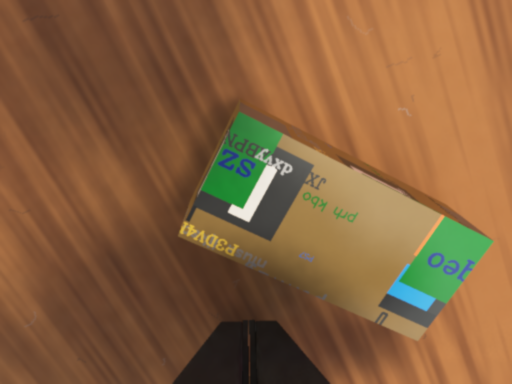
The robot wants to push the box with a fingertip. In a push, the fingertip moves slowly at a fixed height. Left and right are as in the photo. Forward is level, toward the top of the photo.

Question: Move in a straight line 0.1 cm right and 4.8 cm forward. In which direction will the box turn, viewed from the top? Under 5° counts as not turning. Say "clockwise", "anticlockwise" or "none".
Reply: clockwise

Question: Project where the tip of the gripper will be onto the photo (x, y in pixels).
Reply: [252, 169]

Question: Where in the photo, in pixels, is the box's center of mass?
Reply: [328, 218]

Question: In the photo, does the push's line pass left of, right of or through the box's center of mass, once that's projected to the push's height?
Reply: Left of it
